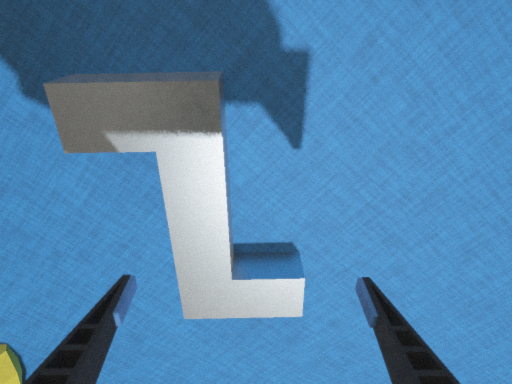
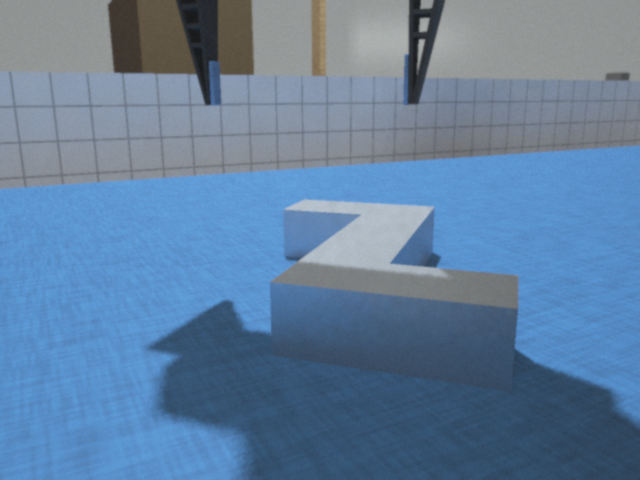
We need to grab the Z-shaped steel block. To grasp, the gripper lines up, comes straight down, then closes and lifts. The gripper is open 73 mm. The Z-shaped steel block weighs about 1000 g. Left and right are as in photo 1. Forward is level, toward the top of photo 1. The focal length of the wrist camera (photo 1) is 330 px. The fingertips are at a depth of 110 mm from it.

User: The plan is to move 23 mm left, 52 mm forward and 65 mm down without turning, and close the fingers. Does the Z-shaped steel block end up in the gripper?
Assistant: No

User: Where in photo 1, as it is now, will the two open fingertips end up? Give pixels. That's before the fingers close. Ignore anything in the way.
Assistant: (109, 82) and (279, 86)

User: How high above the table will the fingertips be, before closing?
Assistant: 6 mm

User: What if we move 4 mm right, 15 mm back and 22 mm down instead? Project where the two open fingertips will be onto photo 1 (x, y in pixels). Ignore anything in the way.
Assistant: (169, 270) and (346, 272)

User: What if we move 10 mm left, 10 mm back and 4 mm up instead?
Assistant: (107, 312) and (325, 313)

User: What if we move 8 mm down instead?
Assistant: (143, 265) and (350, 267)

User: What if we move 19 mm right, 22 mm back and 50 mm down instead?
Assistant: (213, 241) and (359, 243)
